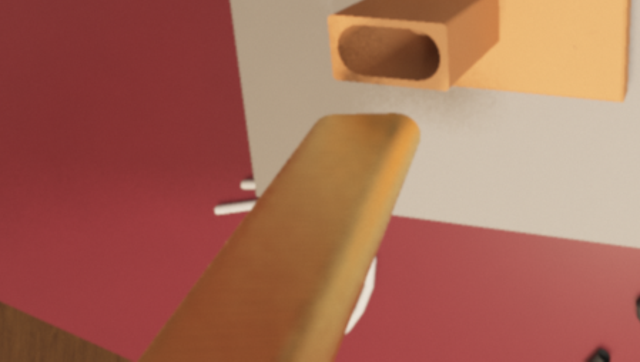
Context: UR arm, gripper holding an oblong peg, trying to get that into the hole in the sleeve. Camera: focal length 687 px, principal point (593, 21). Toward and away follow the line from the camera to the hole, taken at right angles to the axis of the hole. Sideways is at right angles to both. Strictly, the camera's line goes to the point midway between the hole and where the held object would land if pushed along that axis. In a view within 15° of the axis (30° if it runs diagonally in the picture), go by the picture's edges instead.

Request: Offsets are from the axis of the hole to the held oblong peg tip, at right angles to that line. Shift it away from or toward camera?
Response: Toward

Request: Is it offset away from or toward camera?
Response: Away

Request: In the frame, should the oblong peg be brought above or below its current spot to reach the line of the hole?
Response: Above

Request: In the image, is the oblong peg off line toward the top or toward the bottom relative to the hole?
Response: Toward the bottom

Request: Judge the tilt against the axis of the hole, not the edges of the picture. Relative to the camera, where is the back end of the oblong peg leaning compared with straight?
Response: Toward the camera

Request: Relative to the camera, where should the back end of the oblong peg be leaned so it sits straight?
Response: Away from the camera

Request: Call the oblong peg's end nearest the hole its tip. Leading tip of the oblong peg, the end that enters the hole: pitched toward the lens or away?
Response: Away

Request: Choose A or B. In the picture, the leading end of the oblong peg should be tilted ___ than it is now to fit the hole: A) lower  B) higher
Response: A

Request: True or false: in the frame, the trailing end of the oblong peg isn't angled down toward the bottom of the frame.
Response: False

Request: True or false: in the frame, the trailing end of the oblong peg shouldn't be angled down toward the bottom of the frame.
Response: True
